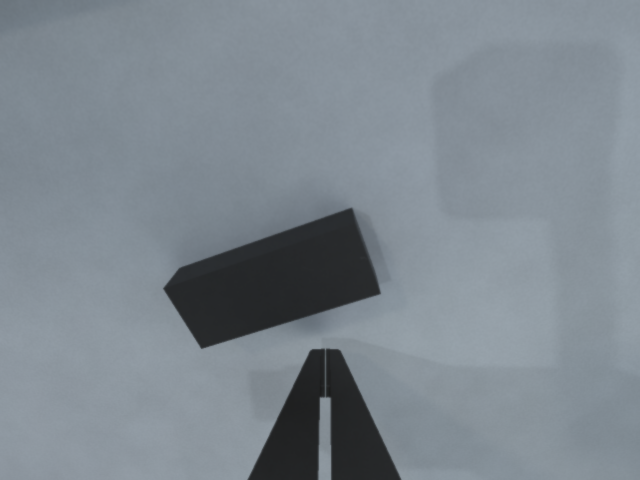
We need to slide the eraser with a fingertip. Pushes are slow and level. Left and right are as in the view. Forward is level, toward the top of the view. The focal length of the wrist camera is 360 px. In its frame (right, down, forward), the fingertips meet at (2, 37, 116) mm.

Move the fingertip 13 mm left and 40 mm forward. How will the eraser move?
It slides, and turns counterclockwise by about 30° (seen from above).

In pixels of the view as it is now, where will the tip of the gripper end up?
(277, 239)

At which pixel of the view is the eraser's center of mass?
(274, 280)
